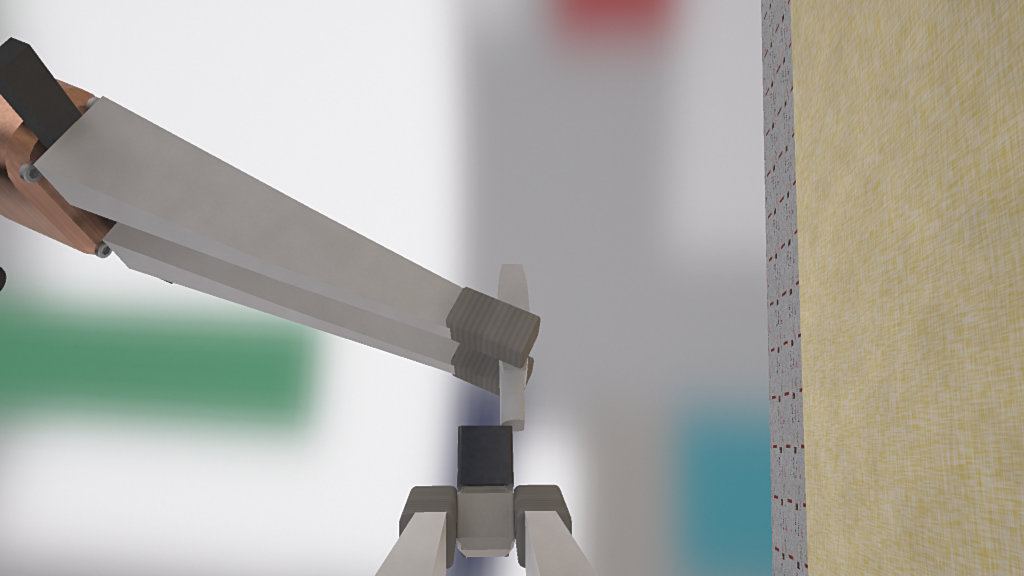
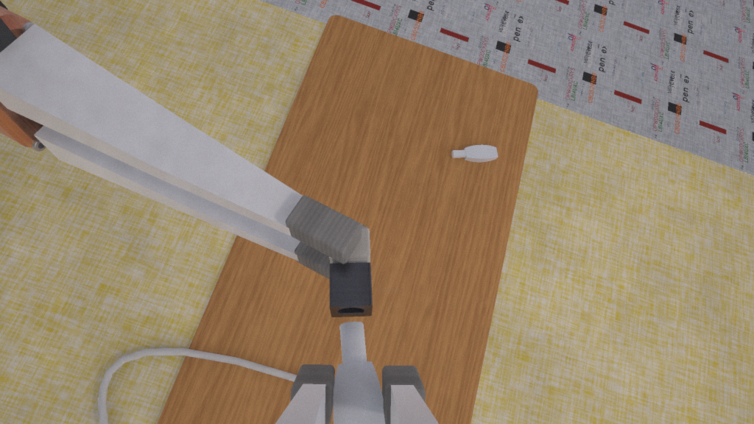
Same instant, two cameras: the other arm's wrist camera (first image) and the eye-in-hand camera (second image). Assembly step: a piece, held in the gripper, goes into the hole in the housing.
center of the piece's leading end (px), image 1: x=515, y=425
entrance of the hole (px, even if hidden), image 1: x=485, y=434
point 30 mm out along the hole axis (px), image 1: x=484, y=312
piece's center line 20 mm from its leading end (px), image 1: x=513, y=344
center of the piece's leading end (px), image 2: x=351, y=324
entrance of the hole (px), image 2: x=351, y=311
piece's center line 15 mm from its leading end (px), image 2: x=356, y=379
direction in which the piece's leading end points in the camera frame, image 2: [-0.10, -0.89, 0.44]
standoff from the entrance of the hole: 1.9 mm
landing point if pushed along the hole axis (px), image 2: x=351, y=317
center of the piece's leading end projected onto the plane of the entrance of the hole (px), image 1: x=516, y=434
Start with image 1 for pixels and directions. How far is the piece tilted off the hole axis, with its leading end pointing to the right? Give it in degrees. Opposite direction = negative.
0
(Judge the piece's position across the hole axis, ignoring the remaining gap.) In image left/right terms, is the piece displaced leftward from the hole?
No
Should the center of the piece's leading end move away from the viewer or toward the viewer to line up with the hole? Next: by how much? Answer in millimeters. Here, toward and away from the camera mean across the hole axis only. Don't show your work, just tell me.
0.1 mm toward
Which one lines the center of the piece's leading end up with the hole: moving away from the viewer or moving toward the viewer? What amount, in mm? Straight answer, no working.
0.1 mm toward
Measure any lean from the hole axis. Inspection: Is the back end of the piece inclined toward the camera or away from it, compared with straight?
The back end is inclined 3° away from the camera.
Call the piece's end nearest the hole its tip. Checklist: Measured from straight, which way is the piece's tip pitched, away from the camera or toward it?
The tip is pitched 3° toward the camera.
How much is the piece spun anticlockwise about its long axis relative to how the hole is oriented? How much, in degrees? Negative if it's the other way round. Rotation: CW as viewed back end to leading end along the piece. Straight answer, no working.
-1
